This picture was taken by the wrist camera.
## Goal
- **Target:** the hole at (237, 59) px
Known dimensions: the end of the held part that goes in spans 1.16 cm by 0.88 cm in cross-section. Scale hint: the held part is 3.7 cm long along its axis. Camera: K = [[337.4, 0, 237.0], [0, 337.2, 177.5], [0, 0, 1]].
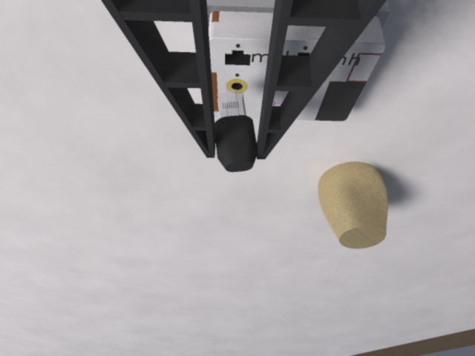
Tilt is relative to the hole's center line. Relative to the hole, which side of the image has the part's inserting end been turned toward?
Left
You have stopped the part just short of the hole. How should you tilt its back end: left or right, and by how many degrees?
Left, 8°
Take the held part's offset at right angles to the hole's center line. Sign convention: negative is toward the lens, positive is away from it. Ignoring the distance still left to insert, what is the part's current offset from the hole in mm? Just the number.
6.2
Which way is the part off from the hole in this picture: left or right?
left
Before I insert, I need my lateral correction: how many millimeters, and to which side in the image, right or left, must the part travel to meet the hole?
2.9 mm, right
